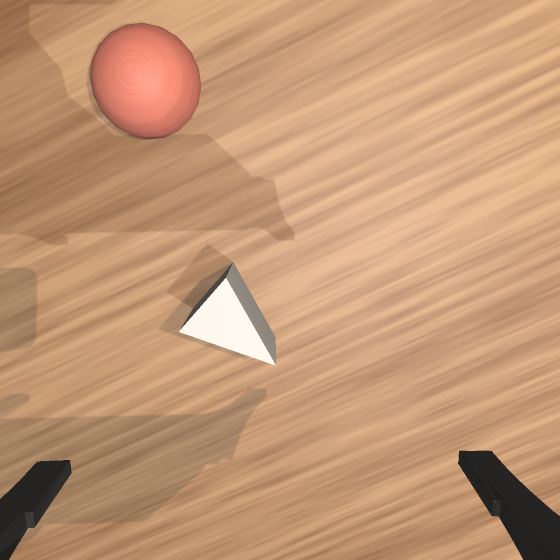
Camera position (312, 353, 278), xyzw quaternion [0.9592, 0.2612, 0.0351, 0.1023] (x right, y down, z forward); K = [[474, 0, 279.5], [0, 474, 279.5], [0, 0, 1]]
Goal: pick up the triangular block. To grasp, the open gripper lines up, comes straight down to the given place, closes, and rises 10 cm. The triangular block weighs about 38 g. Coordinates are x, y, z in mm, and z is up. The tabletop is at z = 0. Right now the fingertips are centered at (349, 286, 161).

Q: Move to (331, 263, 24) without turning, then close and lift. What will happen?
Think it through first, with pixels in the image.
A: Open fingertips: (126, 338) and (317, 334)
Their height above the table: 24 mm
Way in: clear.
The fingers overlap it by 20 mm from their tips.
Width at the pads: 22 mm
Once gripped, the pads press on it about 20° from head-on.
Weight: about 38 g
Center of mass: (231, 313), 14 mm horizontally from the middle of where it's gripped
The pads can hold that.
Answer: It's held firmly, and lifts cleanly.
